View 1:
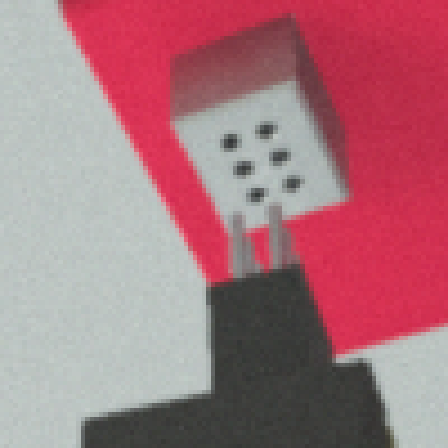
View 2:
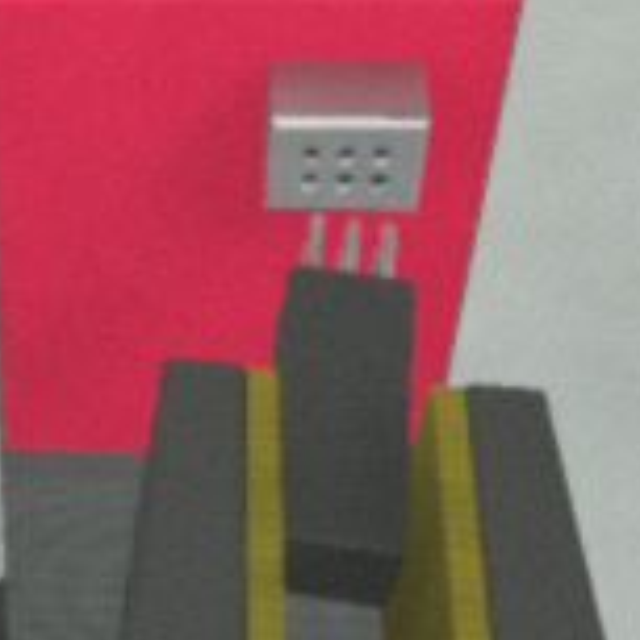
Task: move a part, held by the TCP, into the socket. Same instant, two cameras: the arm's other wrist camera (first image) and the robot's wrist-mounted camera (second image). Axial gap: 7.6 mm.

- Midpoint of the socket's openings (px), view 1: (262, 164)
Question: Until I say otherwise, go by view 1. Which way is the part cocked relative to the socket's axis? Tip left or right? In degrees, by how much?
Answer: Left, 1.0°
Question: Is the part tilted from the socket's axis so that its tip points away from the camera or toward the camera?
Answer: Toward
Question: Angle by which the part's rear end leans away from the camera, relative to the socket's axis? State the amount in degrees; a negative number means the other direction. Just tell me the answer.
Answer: +4.9
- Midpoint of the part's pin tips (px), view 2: (349, 236)
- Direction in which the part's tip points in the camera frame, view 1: [0.08, -0.81, 0.58]
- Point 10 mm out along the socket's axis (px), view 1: (266, 263)
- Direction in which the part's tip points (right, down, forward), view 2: [0.20, -0.75, 0.63]
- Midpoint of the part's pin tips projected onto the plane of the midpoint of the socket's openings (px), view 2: (345, 168)
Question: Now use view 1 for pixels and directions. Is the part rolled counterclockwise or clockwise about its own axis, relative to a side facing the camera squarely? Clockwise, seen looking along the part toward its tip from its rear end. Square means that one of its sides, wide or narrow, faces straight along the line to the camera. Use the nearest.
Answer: Counterclockwise
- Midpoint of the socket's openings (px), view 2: (345, 168)
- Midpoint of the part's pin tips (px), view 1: (265, 238)
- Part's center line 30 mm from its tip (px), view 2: (325, 556)
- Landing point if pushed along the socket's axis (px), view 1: (262, 164)
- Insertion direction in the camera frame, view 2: [0.12, -0.76, 0.64]
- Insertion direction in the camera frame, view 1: [0.12, -0.76, 0.64]
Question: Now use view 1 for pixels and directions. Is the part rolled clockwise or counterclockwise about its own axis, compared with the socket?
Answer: Clockwise
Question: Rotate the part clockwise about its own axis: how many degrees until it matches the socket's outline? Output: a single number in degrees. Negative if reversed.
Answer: -5.4
